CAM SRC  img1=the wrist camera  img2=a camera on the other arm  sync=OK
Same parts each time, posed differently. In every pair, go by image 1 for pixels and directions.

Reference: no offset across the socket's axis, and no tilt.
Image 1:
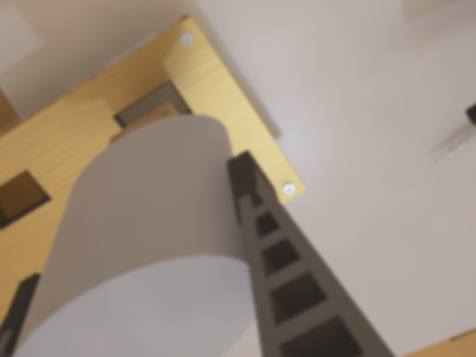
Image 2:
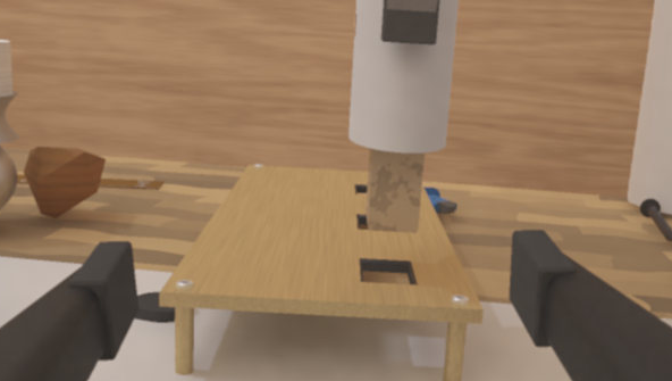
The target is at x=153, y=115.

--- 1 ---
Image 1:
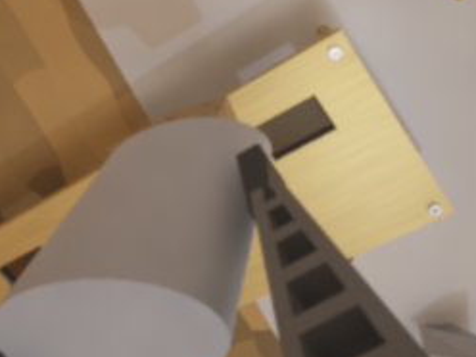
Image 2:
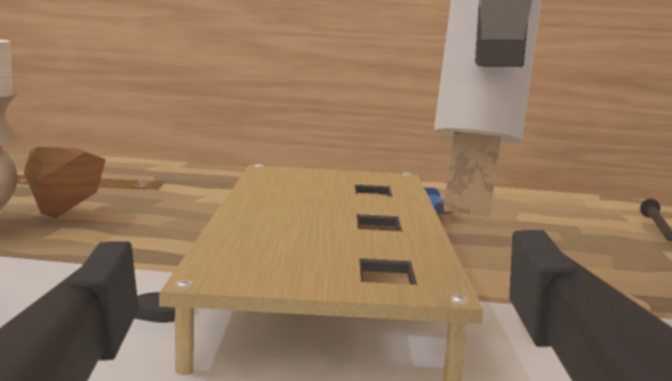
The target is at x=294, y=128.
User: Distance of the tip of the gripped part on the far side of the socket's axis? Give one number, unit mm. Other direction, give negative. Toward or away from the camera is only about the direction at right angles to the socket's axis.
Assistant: -11.1
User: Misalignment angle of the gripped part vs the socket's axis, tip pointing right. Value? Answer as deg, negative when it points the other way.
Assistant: 10
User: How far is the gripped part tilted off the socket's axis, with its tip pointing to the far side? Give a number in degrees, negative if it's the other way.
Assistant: -2
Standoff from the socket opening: 14.4 mm
